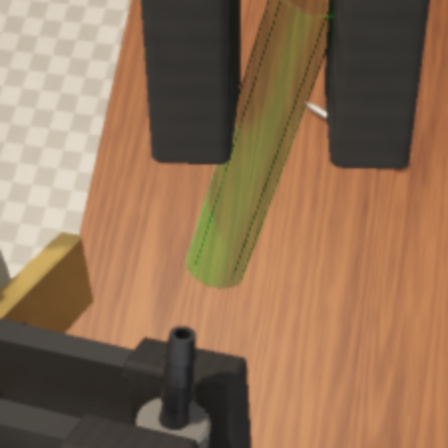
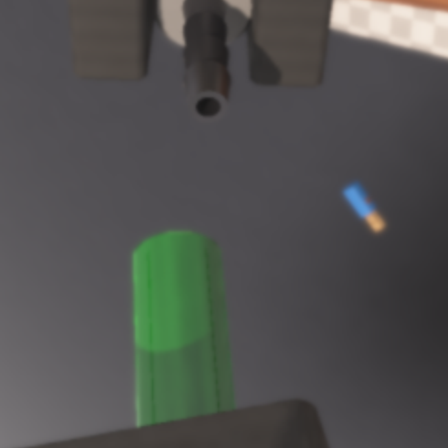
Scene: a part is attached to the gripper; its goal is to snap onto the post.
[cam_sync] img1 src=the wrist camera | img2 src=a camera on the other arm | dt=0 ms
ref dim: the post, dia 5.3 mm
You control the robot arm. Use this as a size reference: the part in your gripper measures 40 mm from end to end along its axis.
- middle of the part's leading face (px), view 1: x=214, y=270
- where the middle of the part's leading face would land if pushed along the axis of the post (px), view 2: x=177, y=142
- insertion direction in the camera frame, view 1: [-0.14, 0.79, 0.60]
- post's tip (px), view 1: x=182, y=334
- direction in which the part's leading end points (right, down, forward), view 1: [-0.30, 0.75, 0.59]
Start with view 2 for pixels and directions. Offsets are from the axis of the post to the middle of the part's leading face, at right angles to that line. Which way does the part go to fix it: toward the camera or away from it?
Toward the camera, 4.9 mm.
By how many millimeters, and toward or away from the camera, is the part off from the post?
4.9 mm away from the camera.
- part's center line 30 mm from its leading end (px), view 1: x=279, y=78
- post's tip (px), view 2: x=208, y=107
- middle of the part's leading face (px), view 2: x=177, y=253
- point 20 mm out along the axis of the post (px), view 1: x=193, y=226
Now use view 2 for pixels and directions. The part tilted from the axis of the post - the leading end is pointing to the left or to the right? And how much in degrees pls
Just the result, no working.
left, 2 degrees
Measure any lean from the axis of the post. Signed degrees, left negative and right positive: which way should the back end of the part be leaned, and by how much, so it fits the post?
-2°
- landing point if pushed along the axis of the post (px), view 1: x=203, y=355
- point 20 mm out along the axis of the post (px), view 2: x=214, y=250
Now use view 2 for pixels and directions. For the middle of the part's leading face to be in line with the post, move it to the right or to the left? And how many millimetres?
right, 3.4 mm
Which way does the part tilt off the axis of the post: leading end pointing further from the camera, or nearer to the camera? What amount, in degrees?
nearer, 9 degrees
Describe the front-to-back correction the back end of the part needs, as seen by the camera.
Leaning toward the camera
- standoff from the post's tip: 16.0 mm
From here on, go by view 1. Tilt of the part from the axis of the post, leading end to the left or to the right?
left
